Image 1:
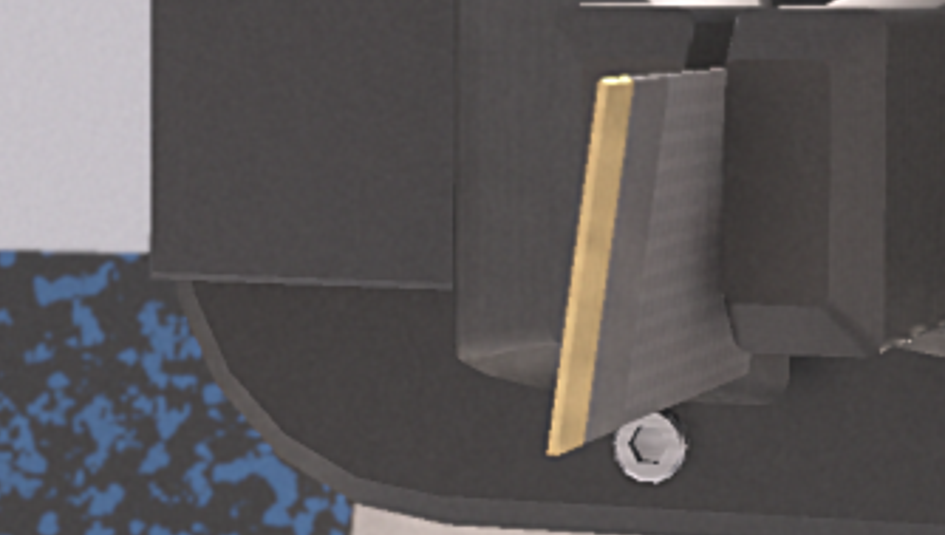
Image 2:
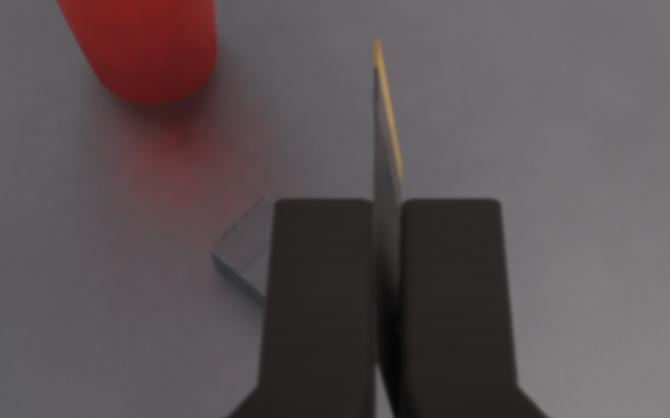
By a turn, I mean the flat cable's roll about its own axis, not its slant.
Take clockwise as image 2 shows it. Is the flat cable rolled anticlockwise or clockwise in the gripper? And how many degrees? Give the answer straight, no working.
anticlockwise, 8°
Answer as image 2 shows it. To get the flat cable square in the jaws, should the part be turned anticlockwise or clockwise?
clockwise
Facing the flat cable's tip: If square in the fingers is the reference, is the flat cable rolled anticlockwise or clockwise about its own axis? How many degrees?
clockwise, 8°
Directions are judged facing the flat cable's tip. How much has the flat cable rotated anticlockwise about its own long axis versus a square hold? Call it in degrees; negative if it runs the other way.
-8
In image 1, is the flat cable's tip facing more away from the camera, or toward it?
toward
